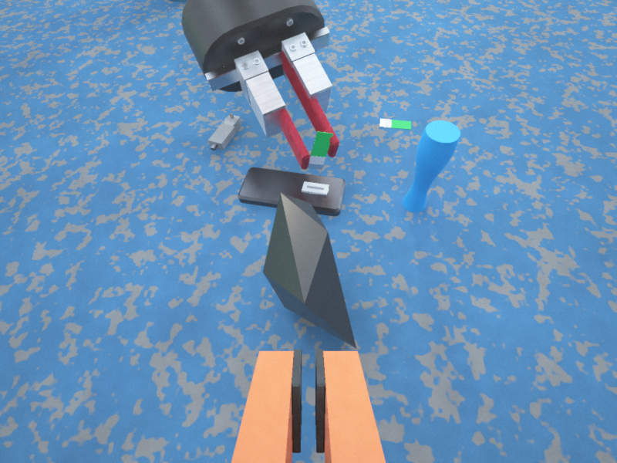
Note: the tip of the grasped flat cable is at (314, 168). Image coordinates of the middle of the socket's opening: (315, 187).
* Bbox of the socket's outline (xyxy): [307, 185, 323, 189]
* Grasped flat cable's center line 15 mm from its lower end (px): (320, 149)
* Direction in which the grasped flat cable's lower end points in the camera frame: [-0.24, 0.70, 0.67]
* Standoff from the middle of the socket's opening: 19.5 mm
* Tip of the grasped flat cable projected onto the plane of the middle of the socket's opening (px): (314, 187)
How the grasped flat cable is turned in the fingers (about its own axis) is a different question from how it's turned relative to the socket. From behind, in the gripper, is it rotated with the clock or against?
with
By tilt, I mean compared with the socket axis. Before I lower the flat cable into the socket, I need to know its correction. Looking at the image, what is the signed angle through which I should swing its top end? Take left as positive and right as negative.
16°
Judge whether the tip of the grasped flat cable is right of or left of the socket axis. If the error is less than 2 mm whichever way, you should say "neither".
neither
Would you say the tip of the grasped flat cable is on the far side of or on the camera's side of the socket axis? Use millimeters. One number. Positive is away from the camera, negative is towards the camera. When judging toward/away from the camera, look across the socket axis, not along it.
0.3
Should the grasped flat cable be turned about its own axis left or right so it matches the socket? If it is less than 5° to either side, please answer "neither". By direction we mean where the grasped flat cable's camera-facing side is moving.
Left
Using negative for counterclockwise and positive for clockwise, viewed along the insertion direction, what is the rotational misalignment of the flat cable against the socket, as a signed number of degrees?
-23°
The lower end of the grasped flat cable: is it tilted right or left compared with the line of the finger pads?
Left
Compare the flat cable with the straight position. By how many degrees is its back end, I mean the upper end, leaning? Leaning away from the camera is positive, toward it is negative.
+13°
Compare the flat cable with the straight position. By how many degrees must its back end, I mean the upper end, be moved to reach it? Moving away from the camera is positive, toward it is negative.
-13°
